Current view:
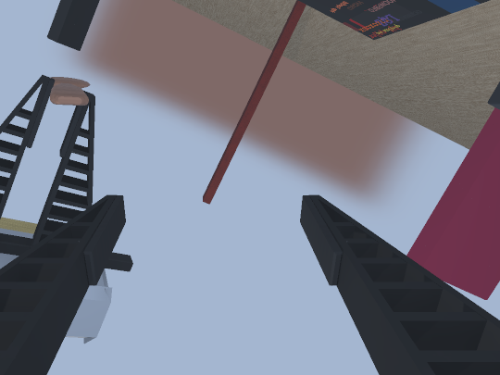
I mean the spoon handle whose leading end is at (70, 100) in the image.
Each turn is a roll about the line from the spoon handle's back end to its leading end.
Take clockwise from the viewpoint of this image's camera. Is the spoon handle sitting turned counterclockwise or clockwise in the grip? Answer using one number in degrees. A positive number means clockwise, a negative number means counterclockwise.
-19

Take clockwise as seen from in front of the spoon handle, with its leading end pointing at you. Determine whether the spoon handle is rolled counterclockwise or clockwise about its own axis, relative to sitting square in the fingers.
counterclockwise

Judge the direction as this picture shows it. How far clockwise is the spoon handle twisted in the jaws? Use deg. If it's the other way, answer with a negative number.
-19
